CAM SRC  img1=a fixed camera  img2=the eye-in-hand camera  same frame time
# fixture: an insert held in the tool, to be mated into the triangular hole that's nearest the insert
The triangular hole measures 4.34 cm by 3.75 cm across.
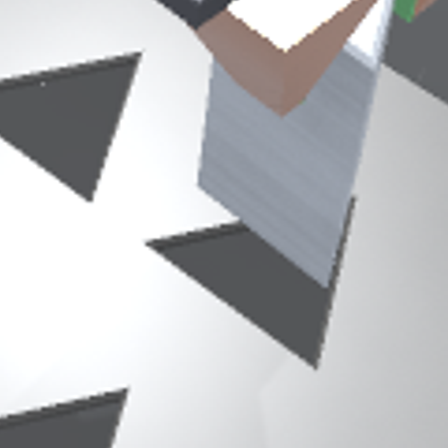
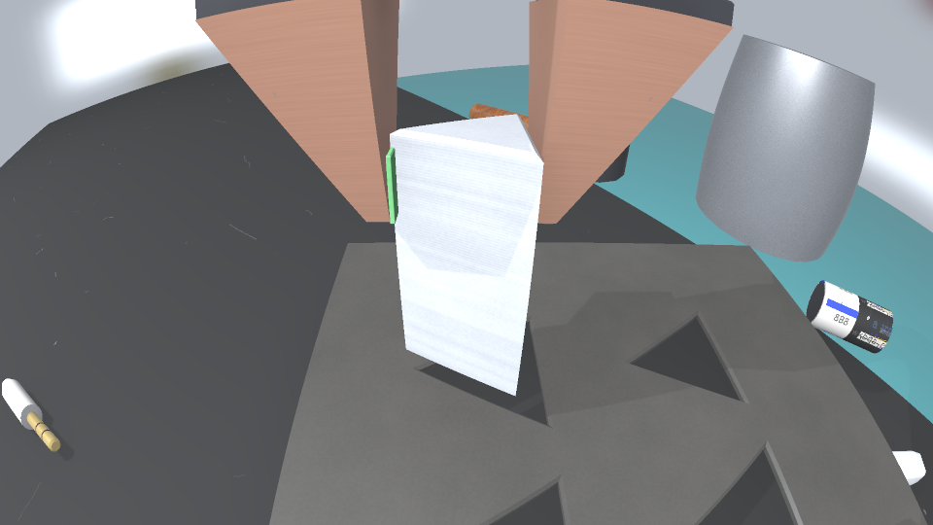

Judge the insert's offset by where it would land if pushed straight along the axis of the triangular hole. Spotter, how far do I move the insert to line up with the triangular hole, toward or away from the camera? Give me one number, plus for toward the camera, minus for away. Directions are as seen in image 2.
-2.5 mm

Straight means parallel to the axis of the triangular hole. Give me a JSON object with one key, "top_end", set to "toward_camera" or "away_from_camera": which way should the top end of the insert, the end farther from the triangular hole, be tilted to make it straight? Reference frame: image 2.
{"top_end": "toward_camera"}

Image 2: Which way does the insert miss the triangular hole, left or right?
left

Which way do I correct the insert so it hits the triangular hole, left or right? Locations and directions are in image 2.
right
